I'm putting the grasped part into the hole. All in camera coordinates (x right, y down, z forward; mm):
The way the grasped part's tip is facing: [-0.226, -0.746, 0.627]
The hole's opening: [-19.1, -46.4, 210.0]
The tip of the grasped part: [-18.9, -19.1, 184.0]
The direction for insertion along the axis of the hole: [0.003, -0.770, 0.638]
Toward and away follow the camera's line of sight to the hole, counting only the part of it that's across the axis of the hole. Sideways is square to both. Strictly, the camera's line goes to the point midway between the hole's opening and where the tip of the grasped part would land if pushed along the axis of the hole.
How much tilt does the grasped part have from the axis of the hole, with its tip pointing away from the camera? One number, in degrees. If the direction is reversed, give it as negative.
2.4

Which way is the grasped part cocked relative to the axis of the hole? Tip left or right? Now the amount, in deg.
13.0° left

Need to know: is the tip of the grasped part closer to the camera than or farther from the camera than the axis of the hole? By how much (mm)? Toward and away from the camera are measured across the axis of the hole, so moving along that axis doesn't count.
3 mm closer
